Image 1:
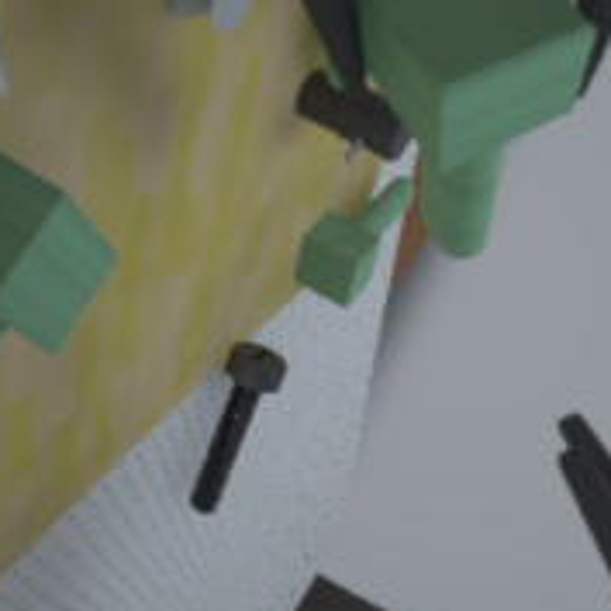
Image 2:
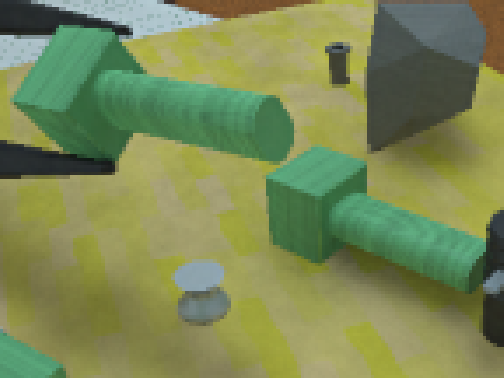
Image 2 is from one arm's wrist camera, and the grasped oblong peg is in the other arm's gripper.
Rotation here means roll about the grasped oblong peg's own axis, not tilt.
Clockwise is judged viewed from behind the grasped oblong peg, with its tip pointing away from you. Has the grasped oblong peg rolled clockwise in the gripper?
no
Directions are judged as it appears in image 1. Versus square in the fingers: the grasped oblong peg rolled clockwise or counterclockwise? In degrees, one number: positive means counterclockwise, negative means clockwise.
31
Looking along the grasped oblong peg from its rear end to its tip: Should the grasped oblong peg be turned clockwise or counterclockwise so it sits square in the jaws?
clockwise
